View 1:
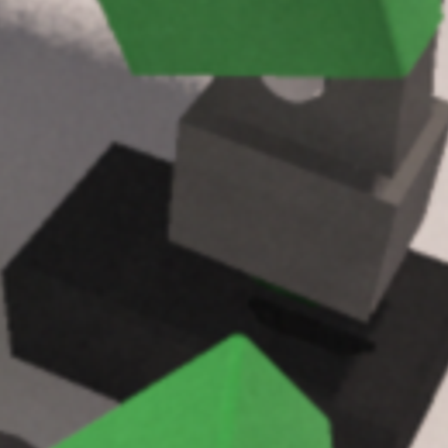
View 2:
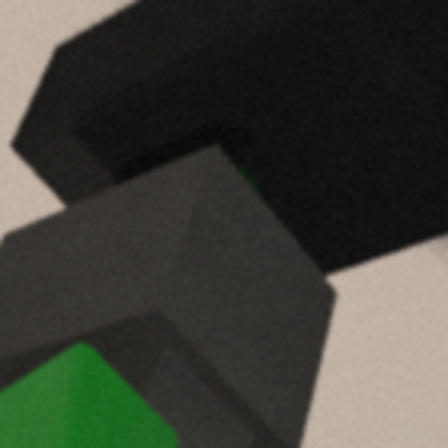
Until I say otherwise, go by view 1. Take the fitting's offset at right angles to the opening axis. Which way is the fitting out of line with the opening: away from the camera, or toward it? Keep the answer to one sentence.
It is out of line away from the camera.
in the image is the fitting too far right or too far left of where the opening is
too far left
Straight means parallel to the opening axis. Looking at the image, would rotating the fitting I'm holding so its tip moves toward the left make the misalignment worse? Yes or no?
Yes
